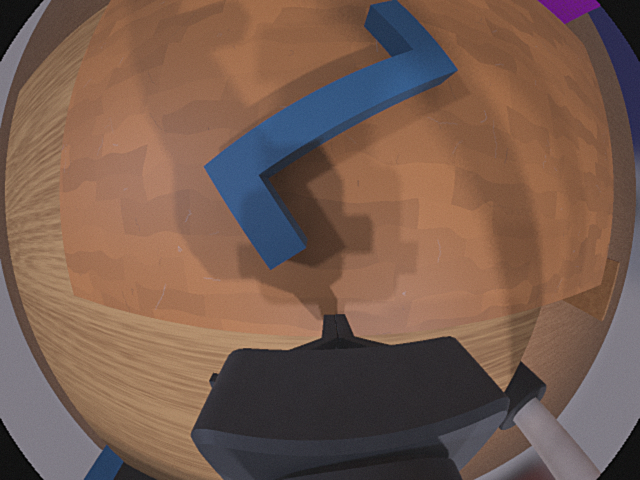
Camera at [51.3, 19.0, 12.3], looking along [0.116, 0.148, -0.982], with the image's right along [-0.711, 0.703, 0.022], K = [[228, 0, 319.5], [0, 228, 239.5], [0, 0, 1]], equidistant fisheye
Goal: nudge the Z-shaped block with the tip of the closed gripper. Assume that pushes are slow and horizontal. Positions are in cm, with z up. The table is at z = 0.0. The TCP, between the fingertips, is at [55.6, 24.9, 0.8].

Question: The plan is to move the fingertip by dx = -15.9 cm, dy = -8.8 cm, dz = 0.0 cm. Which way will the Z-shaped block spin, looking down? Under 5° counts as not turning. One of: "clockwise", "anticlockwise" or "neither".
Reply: anticlockwise

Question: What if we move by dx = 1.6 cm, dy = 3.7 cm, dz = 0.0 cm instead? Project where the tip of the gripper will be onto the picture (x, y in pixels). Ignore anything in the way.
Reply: [354, 369]

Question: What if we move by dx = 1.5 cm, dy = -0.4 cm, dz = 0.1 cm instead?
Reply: [312, 336]

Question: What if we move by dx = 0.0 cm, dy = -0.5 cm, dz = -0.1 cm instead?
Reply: [327, 318]

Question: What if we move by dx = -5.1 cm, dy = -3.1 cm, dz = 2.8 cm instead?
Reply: [377, 235]

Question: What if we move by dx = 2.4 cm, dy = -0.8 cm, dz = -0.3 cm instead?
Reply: [297, 337]

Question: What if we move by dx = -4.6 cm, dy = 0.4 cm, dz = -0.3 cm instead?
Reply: [395, 274]
